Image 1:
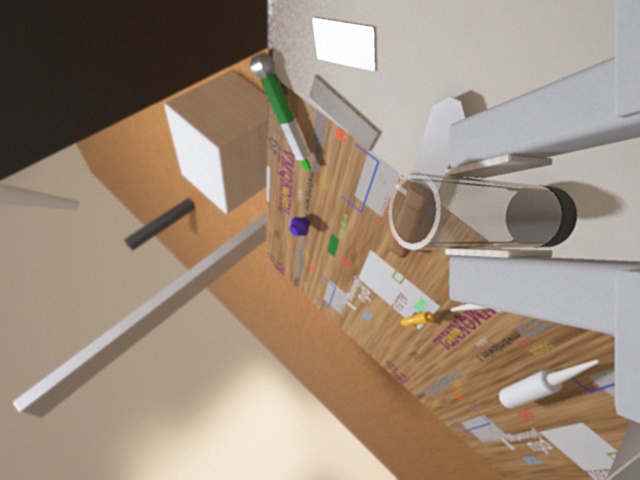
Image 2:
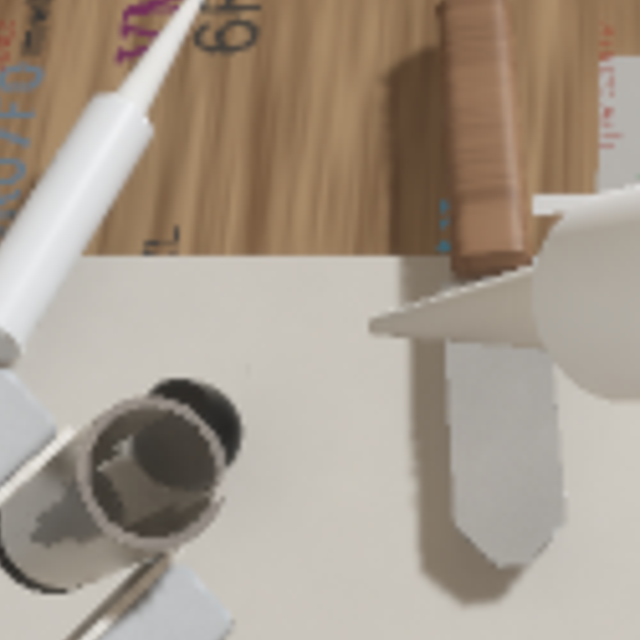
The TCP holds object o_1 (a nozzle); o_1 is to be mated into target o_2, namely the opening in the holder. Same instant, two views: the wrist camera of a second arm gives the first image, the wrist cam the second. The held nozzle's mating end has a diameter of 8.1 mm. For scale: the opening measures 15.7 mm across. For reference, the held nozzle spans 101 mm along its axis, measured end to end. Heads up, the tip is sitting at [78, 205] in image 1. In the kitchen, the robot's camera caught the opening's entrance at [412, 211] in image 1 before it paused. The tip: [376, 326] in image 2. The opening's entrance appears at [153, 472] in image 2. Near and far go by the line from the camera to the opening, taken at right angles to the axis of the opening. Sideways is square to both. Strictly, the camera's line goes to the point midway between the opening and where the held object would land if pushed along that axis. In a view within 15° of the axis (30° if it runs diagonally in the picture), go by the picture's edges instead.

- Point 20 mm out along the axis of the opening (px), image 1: [341, 208]
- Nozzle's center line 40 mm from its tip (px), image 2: [595, 300]
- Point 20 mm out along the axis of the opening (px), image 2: [203, 444]
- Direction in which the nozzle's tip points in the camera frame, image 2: [-0.35, 0.04, 0.94]
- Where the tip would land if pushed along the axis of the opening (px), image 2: [158, 452]
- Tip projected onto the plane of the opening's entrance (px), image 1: [406, 217]
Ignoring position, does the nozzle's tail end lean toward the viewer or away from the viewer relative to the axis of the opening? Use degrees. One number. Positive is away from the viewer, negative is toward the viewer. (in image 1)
-6
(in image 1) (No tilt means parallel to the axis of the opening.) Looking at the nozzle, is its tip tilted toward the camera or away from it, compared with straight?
away
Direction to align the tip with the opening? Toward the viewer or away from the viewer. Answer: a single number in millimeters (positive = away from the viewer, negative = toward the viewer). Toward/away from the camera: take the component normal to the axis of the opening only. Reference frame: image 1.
-1.9
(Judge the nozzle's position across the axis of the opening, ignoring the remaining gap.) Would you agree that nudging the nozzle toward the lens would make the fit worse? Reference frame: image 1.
No
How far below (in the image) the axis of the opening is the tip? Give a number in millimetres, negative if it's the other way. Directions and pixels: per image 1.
1.5
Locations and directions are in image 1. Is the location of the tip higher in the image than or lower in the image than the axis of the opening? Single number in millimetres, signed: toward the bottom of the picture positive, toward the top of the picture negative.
1.5
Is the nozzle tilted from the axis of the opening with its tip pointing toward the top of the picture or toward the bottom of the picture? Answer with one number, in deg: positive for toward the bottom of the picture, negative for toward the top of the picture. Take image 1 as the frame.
8
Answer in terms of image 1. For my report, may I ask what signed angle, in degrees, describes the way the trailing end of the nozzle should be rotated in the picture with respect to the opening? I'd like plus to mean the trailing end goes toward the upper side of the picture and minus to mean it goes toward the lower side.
-8°
